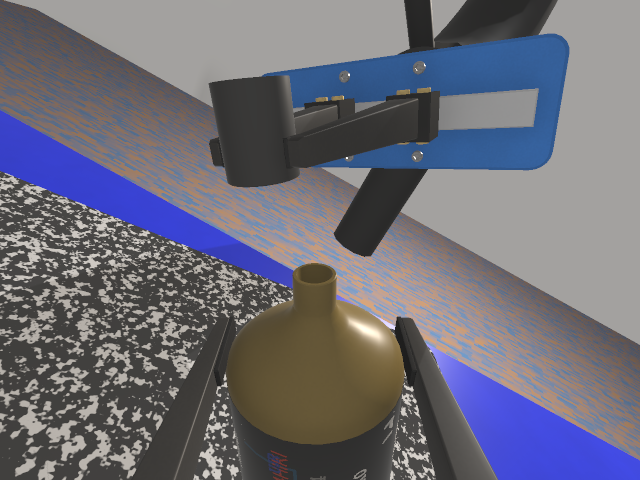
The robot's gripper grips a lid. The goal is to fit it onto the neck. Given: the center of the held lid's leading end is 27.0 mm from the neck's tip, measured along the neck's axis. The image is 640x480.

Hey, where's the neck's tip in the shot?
(314, 273)

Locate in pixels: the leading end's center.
(264, 178)

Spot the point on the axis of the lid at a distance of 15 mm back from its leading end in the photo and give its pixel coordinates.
(255, 117)

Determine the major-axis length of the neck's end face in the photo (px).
44

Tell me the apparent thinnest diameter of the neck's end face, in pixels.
23

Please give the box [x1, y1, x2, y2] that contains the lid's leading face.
[227, 170, 299, 187]

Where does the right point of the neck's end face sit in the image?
(336, 272)

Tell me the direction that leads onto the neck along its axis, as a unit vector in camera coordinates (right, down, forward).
[0.00, 0.90, 0.44]

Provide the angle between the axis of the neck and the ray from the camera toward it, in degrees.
59

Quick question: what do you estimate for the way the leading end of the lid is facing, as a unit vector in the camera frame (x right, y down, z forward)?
[0.09, 0.92, 0.39]

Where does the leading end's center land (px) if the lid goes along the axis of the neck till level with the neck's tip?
(270, 267)

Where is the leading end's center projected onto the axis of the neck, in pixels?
(313, 181)

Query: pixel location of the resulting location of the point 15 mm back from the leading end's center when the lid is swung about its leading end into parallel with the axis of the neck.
(259, 117)

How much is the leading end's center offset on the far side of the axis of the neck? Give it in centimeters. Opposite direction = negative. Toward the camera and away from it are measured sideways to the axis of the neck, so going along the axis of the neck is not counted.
0.45

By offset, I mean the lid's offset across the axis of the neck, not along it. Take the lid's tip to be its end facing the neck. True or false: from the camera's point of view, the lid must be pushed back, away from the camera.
False

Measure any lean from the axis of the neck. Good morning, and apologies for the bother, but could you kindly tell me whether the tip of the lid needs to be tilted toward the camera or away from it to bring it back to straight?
Away

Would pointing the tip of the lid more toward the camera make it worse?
Yes

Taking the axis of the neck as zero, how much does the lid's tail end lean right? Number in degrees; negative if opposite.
-5
